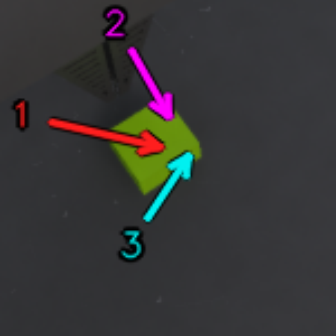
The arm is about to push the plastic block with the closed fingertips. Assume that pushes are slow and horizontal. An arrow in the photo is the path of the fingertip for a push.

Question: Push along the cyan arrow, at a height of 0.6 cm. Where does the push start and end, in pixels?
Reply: From [147, 218] to [188, 156]

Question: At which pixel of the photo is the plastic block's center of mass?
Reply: [154, 144]

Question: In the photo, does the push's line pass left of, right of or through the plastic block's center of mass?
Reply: Right of it

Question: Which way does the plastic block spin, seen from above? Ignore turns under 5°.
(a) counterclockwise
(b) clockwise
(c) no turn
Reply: a
